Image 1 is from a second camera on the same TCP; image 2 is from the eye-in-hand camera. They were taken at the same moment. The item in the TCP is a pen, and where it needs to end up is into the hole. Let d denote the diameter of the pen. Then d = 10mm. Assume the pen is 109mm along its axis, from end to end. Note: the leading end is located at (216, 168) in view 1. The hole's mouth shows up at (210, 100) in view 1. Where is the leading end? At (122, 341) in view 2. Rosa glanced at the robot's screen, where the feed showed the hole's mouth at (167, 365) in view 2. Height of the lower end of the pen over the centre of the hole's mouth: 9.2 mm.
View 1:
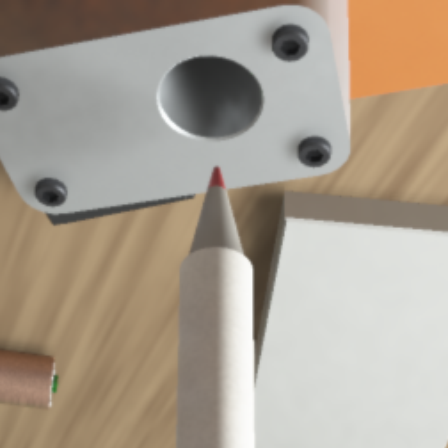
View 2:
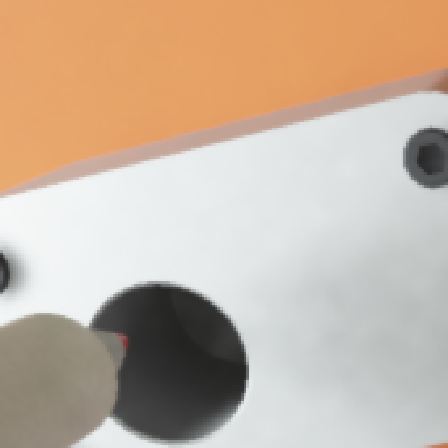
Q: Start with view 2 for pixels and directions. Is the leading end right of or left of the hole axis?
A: Left
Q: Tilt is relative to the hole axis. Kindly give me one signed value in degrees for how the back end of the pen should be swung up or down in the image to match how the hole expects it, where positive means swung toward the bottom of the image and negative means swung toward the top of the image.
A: +3°
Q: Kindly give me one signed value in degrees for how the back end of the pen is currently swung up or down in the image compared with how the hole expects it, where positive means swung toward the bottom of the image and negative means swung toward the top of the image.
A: -3°
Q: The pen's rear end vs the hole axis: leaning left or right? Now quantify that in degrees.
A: Left, 2°
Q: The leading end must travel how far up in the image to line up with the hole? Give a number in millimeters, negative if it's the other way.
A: -4.2
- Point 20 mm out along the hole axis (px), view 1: (204, 203)
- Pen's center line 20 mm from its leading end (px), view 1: (215, 282)
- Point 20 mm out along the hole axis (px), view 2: (110, 420)
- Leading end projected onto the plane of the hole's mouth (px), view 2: (148, 320)
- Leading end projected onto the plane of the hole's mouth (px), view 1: (219, 123)
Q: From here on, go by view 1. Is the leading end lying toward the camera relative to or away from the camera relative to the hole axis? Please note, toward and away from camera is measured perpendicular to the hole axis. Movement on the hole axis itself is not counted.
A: Away
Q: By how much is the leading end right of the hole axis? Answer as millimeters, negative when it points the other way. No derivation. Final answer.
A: 1.5
